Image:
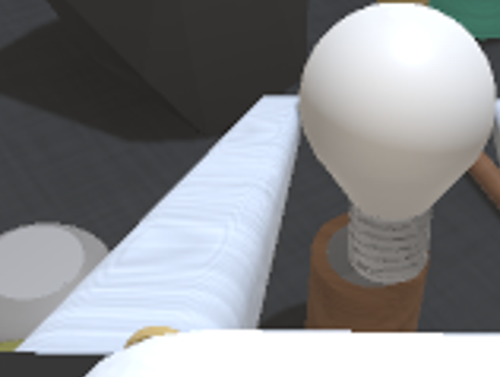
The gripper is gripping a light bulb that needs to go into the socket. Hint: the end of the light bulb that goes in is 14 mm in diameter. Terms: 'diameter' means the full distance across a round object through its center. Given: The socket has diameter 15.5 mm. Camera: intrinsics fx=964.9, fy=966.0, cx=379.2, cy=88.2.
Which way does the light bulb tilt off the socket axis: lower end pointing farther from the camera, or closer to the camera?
Closer
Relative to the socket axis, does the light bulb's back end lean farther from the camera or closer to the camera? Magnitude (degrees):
Farther, 7°
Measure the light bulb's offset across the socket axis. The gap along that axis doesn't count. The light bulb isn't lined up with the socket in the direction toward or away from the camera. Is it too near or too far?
Too near
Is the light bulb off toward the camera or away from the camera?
toward the camera
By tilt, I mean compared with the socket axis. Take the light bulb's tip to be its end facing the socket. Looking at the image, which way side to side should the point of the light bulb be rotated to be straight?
Left
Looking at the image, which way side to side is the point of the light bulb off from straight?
Right
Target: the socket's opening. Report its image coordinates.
(370, 253)
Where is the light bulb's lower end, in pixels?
(387, 258)
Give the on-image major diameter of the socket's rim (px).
88 px
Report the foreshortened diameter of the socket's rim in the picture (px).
65 px
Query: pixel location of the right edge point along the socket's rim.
(413, 259)
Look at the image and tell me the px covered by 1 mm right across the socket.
5.7
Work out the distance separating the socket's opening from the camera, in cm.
17.3 cm
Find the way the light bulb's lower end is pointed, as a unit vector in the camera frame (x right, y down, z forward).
[-0.04, 0.86, 0.51]
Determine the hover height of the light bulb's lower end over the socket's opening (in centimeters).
0.27 cm
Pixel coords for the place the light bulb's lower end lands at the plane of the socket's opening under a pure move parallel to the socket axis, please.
(386, 268)
